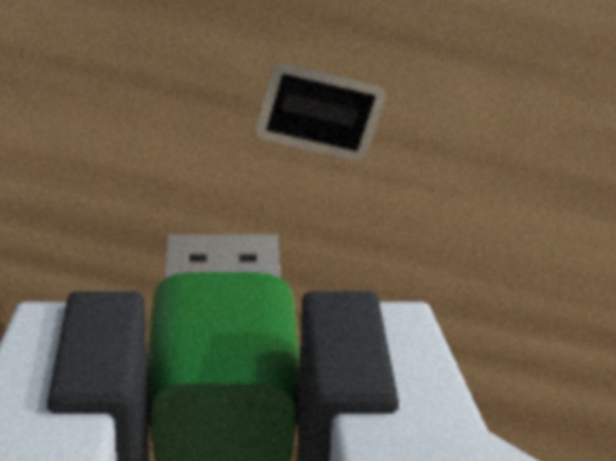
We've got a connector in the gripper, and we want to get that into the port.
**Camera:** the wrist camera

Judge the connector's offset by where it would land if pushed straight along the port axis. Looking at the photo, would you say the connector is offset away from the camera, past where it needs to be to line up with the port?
Yes
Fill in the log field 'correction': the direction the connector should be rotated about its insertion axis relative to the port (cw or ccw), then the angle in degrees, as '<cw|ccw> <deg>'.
cw 14
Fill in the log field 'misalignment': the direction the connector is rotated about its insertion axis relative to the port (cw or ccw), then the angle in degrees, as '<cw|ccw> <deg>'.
ccw 14
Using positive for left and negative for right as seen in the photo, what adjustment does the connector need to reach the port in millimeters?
-12 mm
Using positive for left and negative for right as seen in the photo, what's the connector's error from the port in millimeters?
+12 mm
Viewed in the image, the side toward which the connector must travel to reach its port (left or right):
Right
